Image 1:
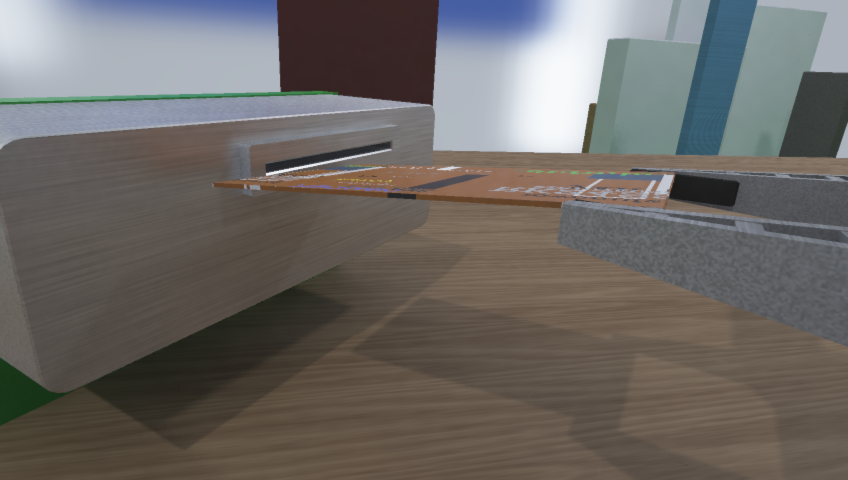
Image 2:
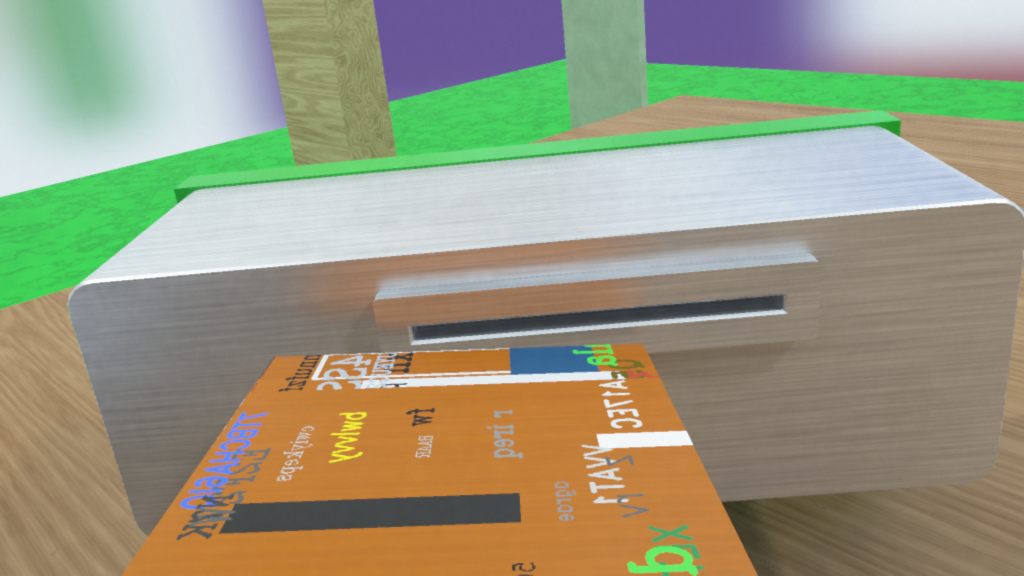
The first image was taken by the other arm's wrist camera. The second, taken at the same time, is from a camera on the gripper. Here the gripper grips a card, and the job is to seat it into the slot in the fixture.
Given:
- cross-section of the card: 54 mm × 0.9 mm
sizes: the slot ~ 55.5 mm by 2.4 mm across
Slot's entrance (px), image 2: [596, 319]

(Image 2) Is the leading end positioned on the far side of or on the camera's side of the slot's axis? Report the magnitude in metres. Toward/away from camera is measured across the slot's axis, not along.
Far side, 0.003 m

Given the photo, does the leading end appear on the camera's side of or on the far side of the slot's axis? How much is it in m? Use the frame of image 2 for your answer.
Far side, 0.003 m
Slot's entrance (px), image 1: [339, 155]
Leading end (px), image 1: [299, 173]
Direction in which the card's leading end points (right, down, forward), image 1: [-0.89, -0.09, 0.46]

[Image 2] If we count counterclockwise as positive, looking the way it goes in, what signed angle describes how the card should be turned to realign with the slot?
4°

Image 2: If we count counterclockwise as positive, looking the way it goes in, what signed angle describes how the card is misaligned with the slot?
-4°

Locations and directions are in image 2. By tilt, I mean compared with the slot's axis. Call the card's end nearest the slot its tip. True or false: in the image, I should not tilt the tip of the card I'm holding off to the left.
True

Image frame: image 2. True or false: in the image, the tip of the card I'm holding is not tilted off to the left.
False

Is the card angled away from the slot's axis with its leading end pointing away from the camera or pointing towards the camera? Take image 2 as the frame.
Away

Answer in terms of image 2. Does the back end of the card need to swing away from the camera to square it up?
Yes
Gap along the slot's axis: 0.004 m
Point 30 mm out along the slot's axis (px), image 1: [427, 170]
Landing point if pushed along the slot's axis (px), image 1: [288, 171]
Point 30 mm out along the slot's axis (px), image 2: [615, 425]
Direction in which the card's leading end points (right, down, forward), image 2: [-0.02, -0.27, 0.96]

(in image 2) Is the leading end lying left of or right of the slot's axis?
Left
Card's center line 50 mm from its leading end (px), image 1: [481, 180]
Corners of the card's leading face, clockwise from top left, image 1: [217, 182], [357, 164], [357, 167], [217, 186]
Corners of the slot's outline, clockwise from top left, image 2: [411, 327], [784, 296], [783, 310], [413, 342]
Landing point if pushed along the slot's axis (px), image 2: [460, 341]
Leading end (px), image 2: [459, 352]
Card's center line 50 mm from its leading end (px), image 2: [438, 535]

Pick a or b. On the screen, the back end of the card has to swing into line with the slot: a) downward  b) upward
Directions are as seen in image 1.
a

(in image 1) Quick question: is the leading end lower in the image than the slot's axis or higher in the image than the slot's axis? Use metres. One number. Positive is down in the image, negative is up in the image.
0.007
